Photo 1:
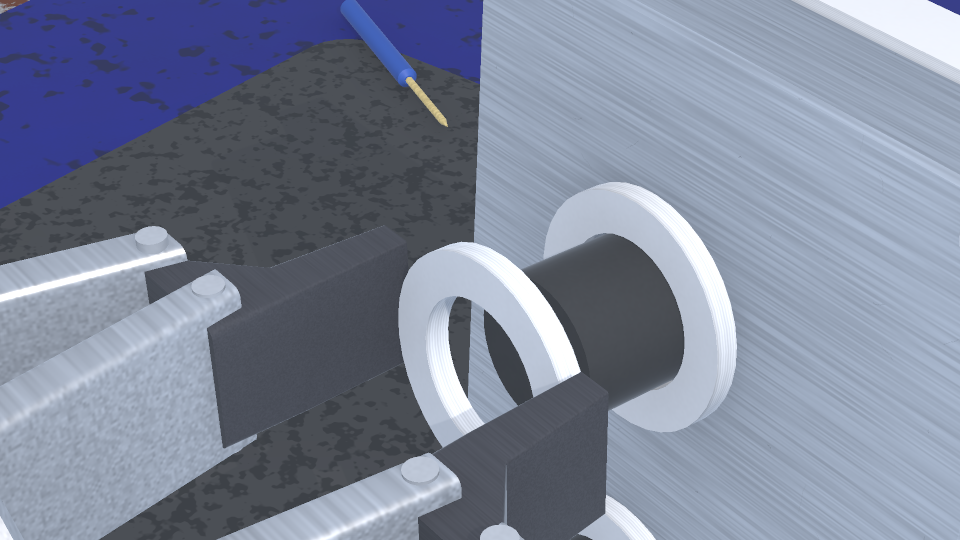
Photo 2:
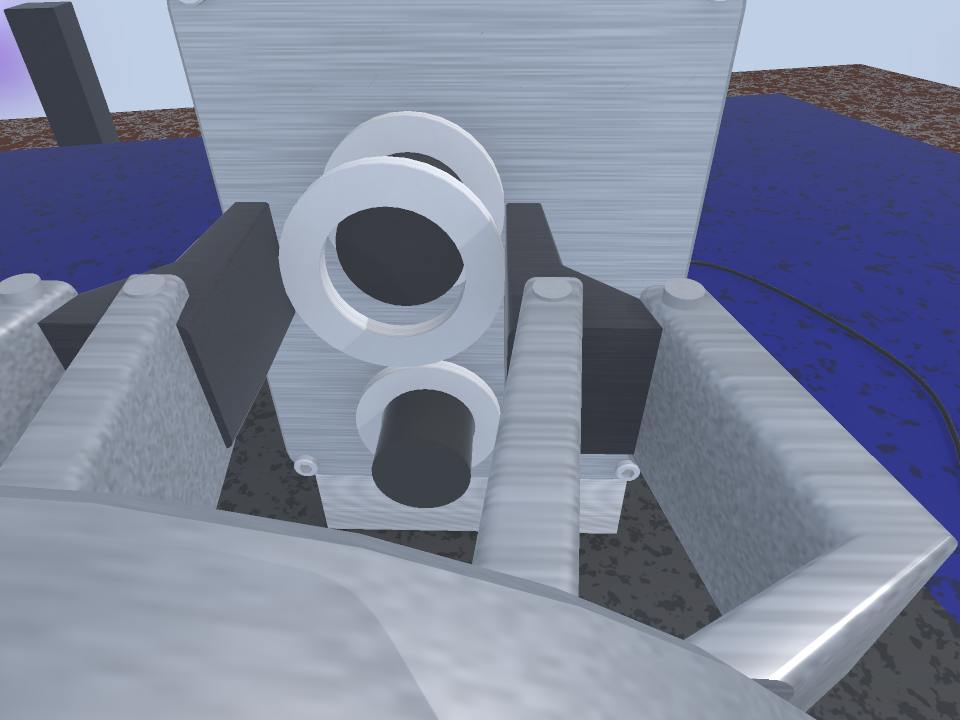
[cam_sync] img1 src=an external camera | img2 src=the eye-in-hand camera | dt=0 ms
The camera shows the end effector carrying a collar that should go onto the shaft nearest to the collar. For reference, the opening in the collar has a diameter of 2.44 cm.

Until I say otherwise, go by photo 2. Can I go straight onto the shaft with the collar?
Yes. It's lined up and straight, so guide it straight on.
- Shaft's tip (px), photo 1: (535, 353)
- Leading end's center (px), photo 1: (501, 368)
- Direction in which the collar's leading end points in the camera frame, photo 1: [0.78, -0.33, 0.53]
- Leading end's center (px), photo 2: (396, 265)
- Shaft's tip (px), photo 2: (400, 249)
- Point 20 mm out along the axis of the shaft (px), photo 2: (383, 306)
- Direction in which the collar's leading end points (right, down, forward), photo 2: [0.03, -0.59, 0.81]
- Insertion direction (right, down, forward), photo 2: [0.03, -0.59, 0.81]
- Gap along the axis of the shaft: 0.62 cm
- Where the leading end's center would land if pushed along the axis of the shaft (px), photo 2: (400, 249)
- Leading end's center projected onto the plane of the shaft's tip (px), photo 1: (535, 353)
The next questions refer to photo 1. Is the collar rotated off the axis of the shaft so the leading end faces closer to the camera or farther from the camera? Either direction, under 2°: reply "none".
none
